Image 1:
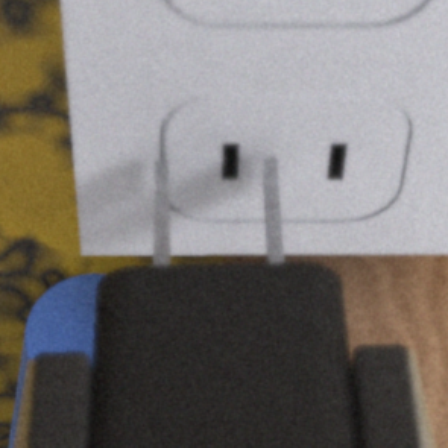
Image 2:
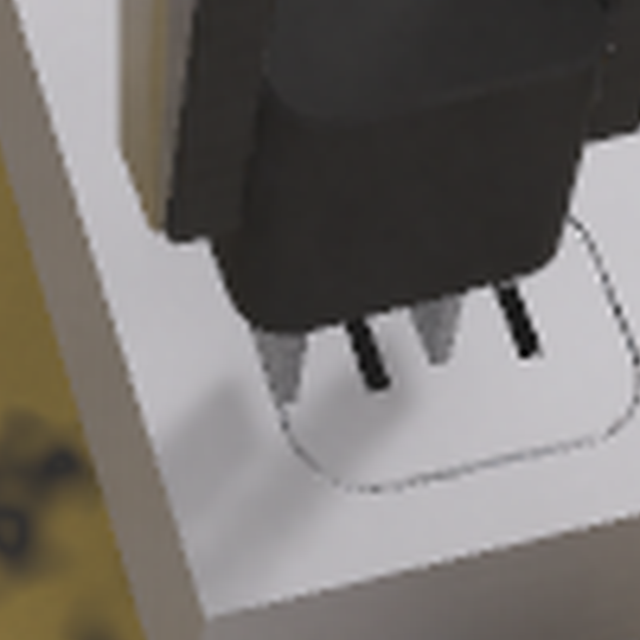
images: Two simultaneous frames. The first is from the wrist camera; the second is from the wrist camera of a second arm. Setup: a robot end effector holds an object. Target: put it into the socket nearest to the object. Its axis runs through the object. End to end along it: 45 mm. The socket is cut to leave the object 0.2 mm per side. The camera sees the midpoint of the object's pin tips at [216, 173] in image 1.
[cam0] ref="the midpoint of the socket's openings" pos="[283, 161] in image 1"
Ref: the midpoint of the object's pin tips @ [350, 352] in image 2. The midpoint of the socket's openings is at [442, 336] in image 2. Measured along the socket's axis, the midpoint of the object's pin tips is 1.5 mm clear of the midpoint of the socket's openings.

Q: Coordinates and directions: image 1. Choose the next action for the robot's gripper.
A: Twist the object 2° clockwise, as seen from its tail end. Shift the object 8.1 mm right. Then guide it straight in.

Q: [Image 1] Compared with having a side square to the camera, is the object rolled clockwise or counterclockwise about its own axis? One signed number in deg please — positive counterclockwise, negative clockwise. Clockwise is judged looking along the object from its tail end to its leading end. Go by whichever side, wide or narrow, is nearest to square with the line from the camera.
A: 0

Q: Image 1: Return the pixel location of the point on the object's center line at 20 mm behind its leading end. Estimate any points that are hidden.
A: [220, 318]

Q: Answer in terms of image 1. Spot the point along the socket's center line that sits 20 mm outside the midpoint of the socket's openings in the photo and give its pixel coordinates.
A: [294, 304]

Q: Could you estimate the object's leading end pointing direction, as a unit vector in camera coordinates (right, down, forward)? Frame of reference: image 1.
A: [-0.01, -0.69, 0.72]

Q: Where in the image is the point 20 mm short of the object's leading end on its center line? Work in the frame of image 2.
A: [378, 205]

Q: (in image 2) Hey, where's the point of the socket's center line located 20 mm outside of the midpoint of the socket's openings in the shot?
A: [475, 191]

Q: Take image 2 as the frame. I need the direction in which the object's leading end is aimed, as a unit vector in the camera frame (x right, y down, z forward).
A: [-0.11, 0.73, 0.67]

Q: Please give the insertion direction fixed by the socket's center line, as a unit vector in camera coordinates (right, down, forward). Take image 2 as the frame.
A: [-0.11, 0.73, 0.67]

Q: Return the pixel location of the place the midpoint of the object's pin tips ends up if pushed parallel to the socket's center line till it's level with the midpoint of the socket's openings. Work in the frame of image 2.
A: [348, 362]

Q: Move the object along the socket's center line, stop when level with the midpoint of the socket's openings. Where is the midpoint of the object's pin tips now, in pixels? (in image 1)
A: [216, 164]

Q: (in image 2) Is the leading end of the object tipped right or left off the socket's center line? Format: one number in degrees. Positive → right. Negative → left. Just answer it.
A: 0

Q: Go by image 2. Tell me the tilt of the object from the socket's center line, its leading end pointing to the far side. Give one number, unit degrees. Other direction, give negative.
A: 0
